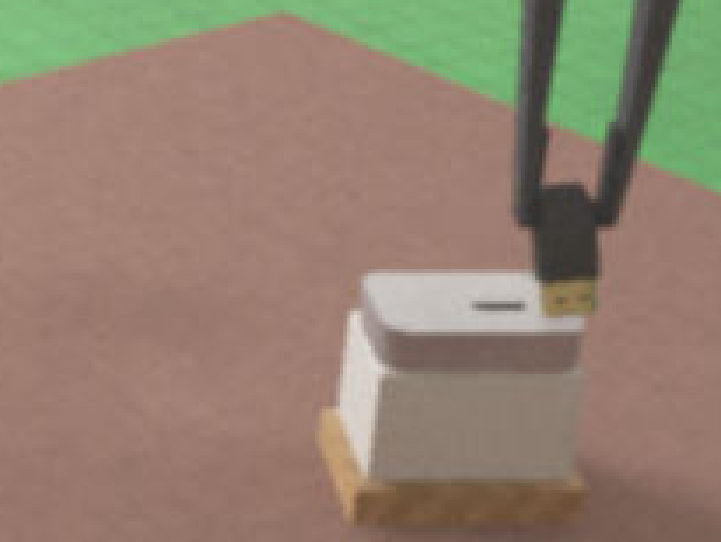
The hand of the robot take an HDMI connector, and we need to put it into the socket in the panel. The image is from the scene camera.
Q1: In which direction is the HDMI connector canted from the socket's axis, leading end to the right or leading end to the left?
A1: Right
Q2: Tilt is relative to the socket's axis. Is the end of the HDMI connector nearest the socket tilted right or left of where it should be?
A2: right
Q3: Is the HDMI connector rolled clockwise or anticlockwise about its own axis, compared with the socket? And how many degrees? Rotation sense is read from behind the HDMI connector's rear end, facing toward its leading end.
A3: Can't tell exactly from this view: probably between 16° clockwise and 14° anticlockwise. A closer look or another angle would help.
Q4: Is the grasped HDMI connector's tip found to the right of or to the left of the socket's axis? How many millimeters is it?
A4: Right, 17.8 mm
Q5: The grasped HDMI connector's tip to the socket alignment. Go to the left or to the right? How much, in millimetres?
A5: Left, 17.8 mm
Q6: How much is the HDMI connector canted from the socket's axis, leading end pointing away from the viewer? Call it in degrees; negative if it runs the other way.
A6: -15
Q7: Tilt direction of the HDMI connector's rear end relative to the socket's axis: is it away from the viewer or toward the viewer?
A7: Away
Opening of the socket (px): (499, 307)
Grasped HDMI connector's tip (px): (570, 314)
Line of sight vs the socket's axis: 64°
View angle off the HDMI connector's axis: 79°
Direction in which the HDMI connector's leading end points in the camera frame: [0.08, 0.99, 0.06]
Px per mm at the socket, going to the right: 3.9
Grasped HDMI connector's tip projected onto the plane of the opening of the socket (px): (568, 324)
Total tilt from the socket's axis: 20°
